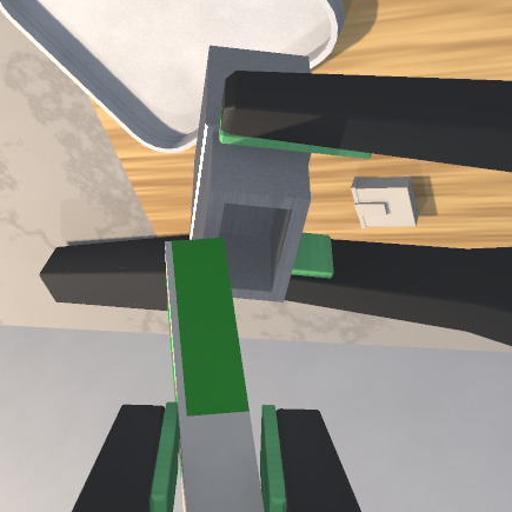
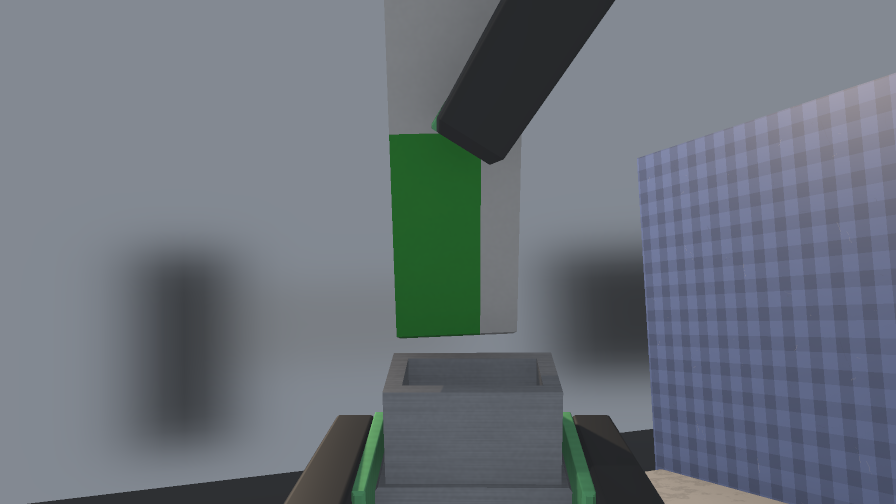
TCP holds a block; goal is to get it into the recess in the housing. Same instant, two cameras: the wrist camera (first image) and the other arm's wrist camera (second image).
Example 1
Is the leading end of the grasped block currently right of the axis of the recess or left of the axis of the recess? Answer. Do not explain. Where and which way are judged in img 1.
Left
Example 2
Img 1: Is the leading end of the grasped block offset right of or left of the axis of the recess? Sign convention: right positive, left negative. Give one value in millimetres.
-10
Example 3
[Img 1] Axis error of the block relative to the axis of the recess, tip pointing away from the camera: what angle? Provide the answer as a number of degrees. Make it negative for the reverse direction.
0
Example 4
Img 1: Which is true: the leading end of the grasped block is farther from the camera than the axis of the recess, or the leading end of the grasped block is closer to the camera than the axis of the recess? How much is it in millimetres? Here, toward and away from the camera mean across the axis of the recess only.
Farther, 2 mm
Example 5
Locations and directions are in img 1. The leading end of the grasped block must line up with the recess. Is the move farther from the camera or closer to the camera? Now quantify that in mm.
Closer, 2 mm
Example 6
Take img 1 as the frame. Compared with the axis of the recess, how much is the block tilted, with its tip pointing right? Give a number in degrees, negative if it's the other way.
-7
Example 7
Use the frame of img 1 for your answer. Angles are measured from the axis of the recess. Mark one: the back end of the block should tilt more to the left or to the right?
left
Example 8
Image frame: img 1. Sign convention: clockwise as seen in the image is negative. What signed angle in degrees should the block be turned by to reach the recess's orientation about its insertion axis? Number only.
-6
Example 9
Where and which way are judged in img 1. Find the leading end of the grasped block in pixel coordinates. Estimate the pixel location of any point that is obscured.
(194, 276)
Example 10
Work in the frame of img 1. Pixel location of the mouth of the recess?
(249, 249)
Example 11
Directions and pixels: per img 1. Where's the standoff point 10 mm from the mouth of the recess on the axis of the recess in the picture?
(249, 292)
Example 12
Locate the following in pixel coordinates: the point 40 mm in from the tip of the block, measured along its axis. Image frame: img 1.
(217, 485)
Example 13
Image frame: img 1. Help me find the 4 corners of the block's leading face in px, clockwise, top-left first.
(168, 241), (219, 237), (218, 308), (171, 311)
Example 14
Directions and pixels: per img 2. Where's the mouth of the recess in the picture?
(472, 371)
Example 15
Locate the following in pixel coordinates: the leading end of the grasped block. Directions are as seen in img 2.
(454, 324)
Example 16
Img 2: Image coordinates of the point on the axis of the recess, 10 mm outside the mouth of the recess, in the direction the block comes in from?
(471, 312)
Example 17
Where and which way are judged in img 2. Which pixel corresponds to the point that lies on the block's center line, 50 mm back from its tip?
(452, 24)
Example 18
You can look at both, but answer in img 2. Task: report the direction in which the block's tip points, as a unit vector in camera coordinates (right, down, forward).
[0.01, 0.94, 0.33]
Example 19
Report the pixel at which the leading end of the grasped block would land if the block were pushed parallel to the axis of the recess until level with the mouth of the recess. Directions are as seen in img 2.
(454, 351)
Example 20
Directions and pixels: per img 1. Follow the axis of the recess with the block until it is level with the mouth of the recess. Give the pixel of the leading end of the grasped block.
(195, 256)
